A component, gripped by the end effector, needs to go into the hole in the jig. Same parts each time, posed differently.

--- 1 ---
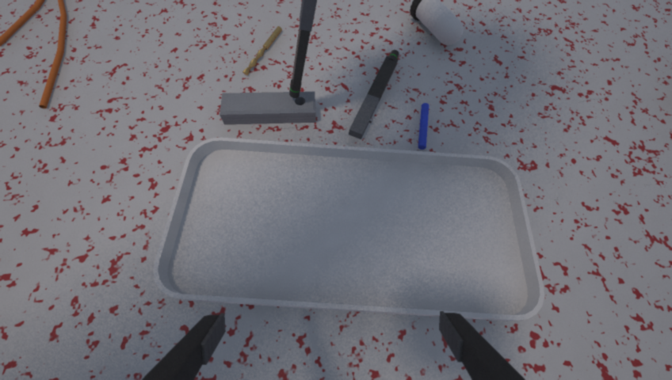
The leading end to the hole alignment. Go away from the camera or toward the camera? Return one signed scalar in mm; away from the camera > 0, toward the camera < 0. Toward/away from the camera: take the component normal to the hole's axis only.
-2.0
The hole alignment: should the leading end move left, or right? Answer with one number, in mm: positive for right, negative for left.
3.6
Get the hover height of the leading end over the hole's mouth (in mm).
5.3 mm

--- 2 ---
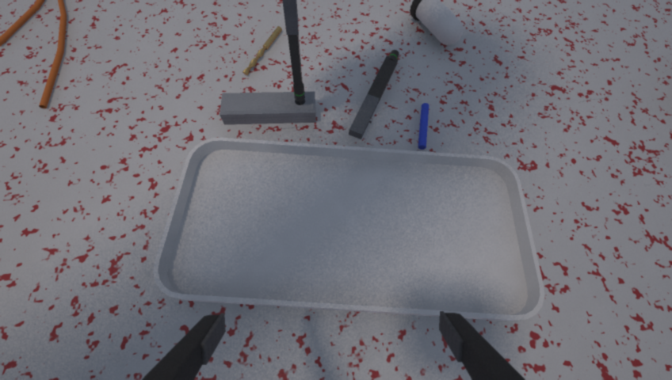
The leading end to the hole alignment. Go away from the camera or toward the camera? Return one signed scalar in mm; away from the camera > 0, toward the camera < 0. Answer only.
0.0
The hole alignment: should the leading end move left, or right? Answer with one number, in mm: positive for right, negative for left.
0.0
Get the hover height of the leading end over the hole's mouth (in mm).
3.5 mm
